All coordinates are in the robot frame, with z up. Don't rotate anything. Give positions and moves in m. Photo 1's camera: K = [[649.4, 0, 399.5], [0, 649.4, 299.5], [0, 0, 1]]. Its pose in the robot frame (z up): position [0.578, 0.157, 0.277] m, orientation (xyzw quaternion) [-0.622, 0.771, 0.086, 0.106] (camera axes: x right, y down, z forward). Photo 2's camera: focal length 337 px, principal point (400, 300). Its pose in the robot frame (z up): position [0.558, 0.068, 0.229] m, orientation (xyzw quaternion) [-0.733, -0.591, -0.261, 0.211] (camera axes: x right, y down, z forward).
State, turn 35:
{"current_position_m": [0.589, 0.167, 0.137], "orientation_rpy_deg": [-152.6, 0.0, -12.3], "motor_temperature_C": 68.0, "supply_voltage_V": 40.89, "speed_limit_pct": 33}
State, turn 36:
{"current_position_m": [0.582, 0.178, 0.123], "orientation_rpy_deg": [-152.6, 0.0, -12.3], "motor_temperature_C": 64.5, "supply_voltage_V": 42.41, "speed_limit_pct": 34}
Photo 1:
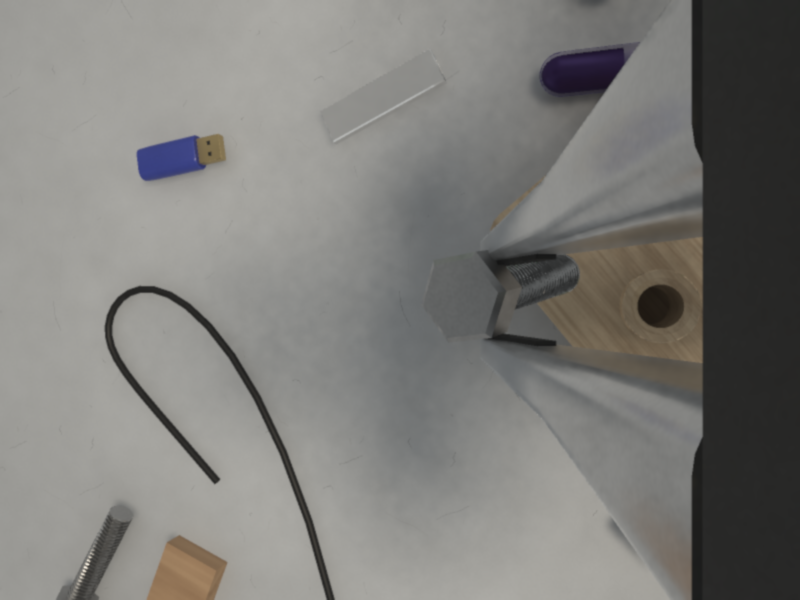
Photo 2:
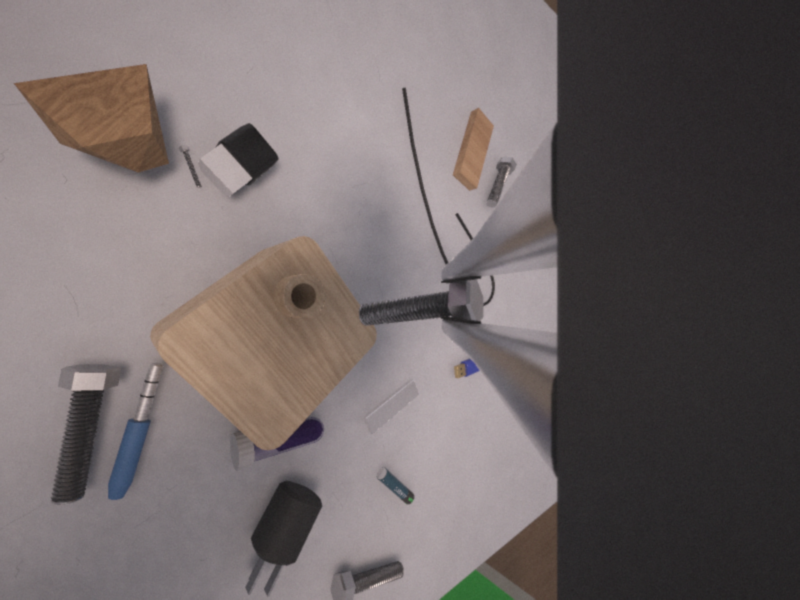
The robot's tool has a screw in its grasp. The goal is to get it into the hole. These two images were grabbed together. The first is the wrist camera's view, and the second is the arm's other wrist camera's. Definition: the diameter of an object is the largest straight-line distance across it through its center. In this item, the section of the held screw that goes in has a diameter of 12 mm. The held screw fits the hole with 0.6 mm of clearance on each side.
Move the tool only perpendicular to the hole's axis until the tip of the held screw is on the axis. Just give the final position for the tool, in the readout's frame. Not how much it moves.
[0.567, 0.152, 0.123]
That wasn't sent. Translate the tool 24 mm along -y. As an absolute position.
[0.582, 0.154, 0.123]
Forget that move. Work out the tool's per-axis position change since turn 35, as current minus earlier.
[-0.007, 0.011, -0.014]
